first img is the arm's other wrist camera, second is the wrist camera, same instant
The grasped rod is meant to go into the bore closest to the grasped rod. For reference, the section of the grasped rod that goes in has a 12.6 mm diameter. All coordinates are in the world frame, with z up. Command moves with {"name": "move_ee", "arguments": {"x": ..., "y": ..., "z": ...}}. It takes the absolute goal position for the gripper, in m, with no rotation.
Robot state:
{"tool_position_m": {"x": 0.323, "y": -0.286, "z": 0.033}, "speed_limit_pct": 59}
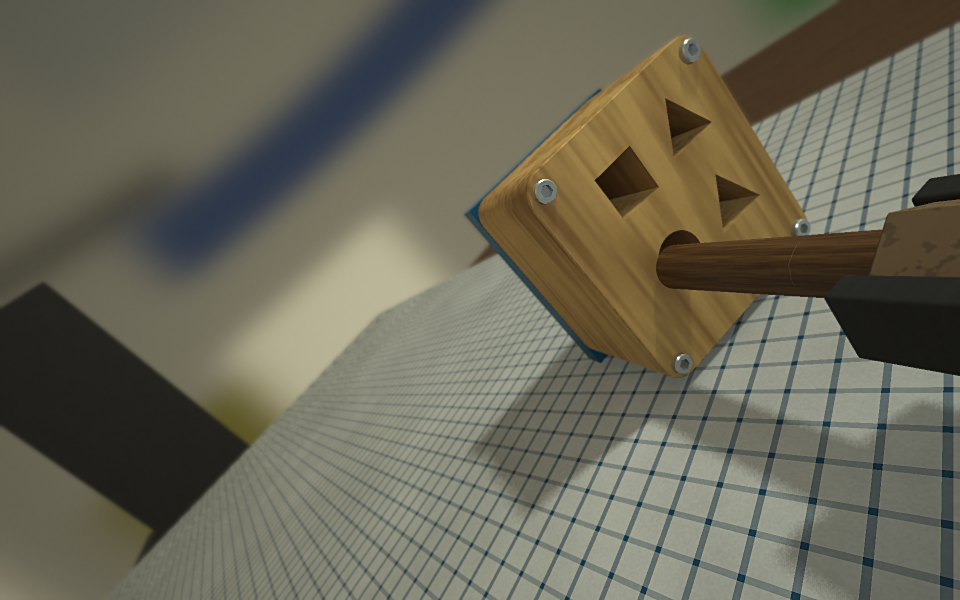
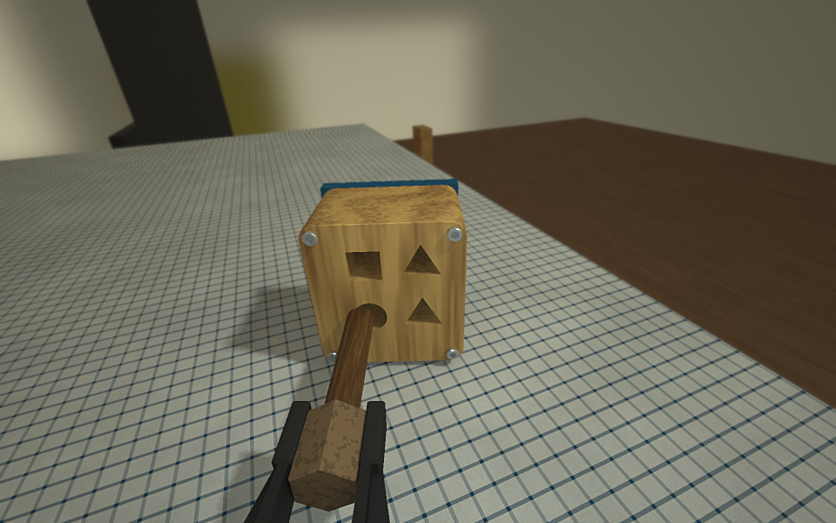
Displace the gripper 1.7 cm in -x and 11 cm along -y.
{"name": "move_ee", "arguments": {"x": 0.306, "y": -0.396, "z": 0.033}}
